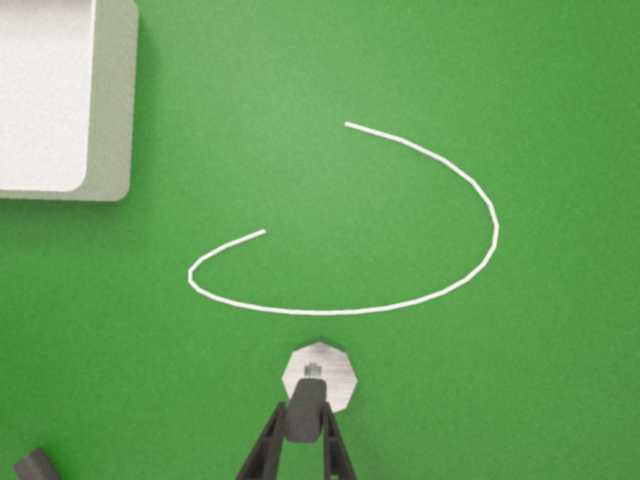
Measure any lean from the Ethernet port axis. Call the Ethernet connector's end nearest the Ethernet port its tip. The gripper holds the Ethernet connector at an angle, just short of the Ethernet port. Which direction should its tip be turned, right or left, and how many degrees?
Left, 3 degrees

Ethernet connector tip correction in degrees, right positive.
-3

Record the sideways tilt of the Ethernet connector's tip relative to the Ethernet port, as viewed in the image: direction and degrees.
Right, 3°

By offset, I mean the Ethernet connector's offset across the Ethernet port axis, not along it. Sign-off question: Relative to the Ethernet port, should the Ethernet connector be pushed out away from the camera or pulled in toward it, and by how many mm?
Out away from the camera, 5.7 mm

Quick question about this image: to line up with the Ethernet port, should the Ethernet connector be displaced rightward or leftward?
It should be displaced leftward.

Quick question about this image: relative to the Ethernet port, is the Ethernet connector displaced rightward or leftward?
It's displaced rightward.
